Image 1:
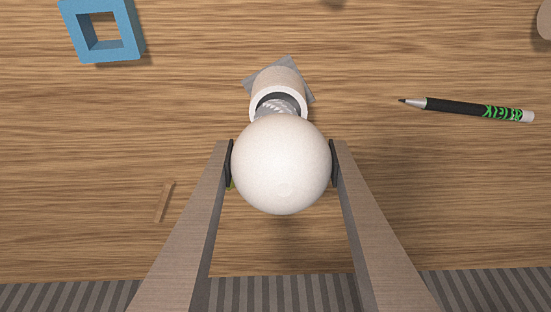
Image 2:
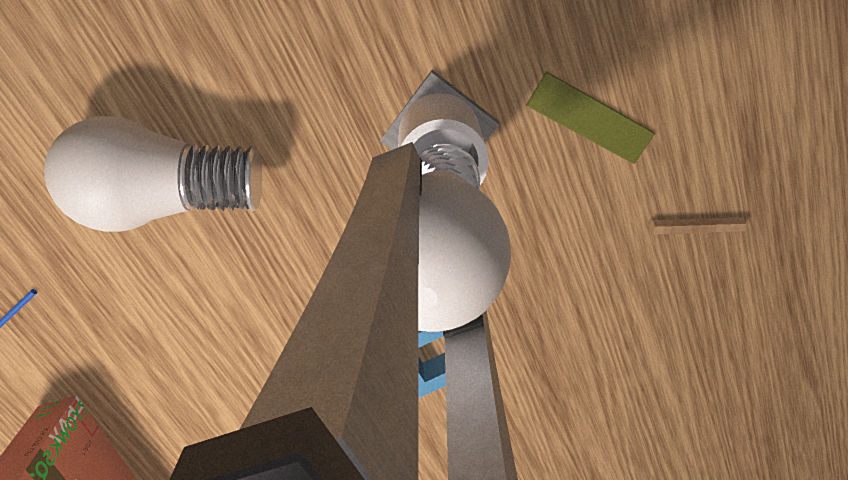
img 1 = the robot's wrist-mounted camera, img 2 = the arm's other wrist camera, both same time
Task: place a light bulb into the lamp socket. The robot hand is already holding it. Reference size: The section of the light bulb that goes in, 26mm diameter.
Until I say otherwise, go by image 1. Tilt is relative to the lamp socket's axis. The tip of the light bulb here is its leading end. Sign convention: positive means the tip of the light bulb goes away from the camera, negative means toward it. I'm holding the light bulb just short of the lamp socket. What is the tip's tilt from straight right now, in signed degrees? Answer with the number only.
6

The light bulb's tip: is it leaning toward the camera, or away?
away

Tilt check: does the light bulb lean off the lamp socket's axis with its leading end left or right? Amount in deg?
left, 3 degrees

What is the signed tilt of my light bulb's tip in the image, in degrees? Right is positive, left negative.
-3°
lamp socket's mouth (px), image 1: [278, 113]
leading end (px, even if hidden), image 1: [276, 120]
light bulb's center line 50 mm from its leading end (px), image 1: [280, 159]
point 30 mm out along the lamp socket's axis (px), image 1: [278, 138]
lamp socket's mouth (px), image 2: [442, 163]
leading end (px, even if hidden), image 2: [445, 176]
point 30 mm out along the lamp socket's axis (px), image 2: [447, 198]
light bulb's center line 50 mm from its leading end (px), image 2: [433, 245]
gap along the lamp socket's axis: 0.92 cm
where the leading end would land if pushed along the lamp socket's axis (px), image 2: [443, 166]
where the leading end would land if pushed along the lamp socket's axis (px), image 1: [276, 112]
